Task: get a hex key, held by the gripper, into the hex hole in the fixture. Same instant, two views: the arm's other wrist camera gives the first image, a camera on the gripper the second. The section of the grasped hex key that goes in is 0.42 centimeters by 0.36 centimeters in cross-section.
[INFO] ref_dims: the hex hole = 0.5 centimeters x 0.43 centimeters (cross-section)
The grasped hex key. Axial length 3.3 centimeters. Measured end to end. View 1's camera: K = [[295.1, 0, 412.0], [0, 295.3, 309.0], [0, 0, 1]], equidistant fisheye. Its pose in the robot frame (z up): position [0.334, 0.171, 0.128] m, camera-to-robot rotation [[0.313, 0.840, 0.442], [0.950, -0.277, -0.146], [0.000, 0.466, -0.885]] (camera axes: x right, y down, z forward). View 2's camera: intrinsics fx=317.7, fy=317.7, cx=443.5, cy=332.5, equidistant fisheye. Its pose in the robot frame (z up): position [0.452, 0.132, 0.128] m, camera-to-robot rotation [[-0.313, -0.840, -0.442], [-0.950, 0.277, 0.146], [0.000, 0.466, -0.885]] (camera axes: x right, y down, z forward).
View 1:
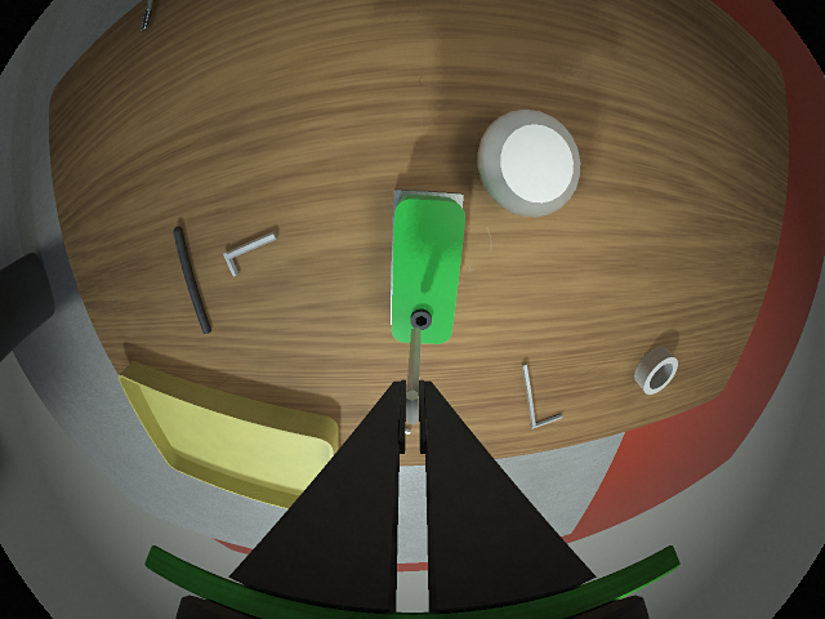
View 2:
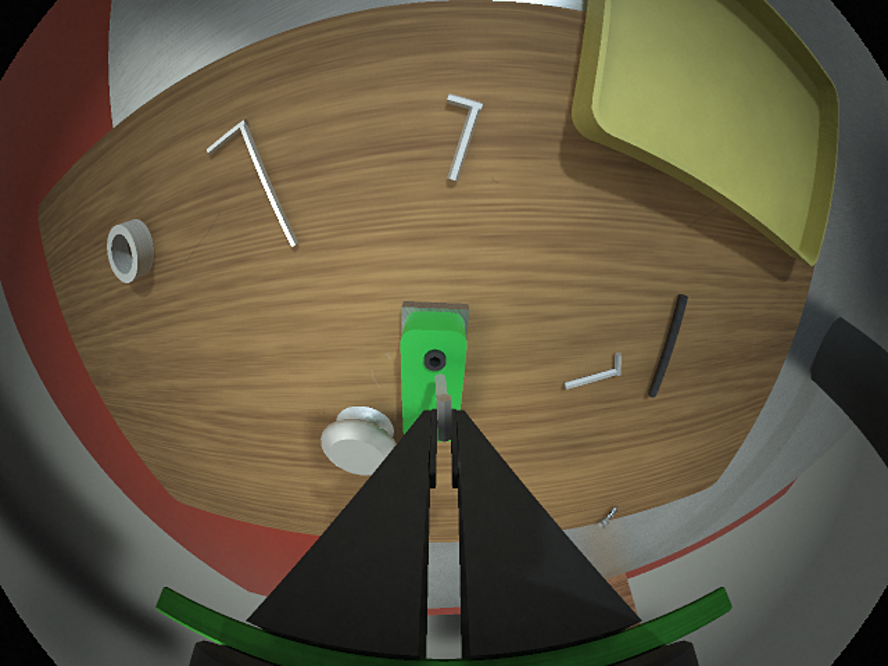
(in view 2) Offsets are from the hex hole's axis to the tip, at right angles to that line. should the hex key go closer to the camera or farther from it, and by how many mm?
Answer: closer to the camera, 1 mm
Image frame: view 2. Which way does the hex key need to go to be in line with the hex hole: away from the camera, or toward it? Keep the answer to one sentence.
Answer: It needs to go toward the camera.
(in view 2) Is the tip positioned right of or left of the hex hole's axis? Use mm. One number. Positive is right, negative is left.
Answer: 2
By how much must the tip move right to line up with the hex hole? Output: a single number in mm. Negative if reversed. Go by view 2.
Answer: -2
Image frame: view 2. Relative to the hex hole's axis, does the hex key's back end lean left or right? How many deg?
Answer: right, 2°
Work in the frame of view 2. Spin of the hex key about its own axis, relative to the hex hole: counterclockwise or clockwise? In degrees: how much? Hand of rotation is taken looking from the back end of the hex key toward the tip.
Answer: Can't tell exactly from this view: somewhere between 12° clockwise and 22° counterclockwise. A closer look or another angle would help.
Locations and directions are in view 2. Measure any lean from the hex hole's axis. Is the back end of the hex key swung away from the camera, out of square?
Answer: No
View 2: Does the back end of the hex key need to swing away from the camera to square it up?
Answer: Yes
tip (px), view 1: [416, 331]
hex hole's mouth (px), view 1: [421, 321]
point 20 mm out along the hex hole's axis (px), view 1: [422, 350]
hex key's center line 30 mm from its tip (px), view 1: [412, 395]
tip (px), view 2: [440, 378]
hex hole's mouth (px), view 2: [434, 362]
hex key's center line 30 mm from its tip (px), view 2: [444, 428]
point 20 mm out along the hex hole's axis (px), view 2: [433, 395]
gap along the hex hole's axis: 9 mm
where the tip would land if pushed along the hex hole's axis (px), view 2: [440, 364]
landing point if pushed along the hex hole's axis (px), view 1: [415, 319]
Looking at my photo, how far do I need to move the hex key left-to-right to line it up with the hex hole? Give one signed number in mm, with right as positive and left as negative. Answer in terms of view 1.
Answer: +2 mm
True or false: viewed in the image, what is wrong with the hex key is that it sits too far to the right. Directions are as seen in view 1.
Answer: False
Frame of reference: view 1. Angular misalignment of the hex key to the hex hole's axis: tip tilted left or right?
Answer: right
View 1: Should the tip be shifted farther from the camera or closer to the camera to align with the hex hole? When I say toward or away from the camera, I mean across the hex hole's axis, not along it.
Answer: farther
